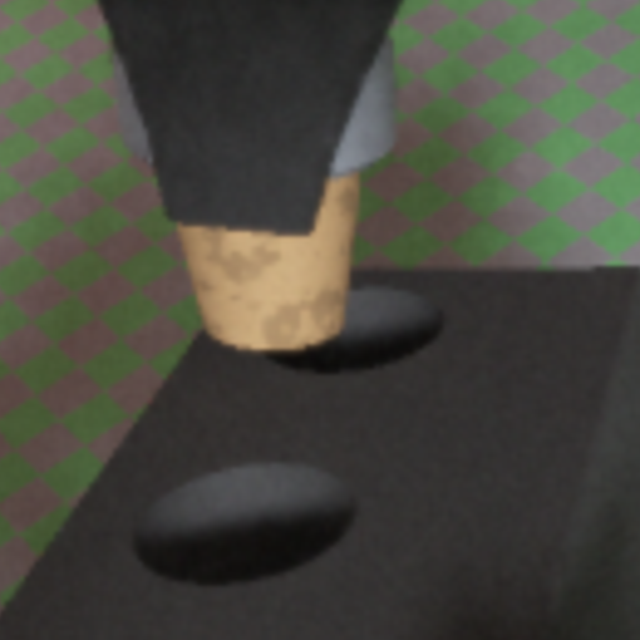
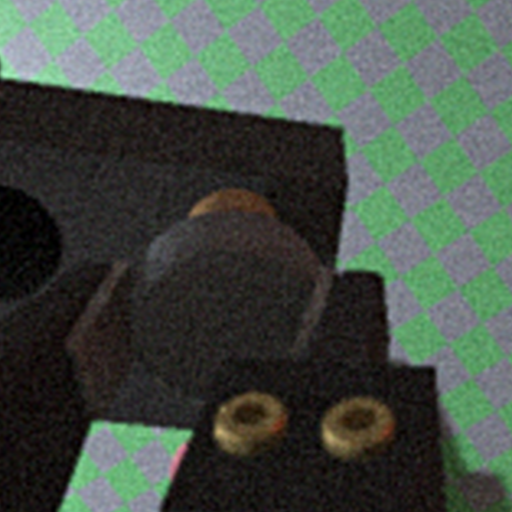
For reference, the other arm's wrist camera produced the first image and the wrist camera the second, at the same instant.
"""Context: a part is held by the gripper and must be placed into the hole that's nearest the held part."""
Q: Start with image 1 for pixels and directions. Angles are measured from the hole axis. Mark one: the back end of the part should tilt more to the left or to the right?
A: left
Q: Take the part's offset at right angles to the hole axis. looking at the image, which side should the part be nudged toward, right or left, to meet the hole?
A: right
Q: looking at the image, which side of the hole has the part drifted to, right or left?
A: left
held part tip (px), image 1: (274, 320)
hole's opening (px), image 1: (352, 329)
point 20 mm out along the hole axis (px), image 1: (309, 109)
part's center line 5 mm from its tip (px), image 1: (270, 267)
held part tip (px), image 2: (234, 231)
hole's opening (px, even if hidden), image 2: (238, 274)
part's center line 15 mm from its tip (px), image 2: (231, 286)
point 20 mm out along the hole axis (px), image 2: (228, 334)
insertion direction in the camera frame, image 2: [-0.10, -0.35, 0.93]
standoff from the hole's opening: 2 mm
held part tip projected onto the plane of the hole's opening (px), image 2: (234, 227)
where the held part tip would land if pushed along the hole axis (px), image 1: (277, 336)
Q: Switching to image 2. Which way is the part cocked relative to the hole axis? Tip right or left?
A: left
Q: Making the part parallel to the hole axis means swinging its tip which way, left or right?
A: right
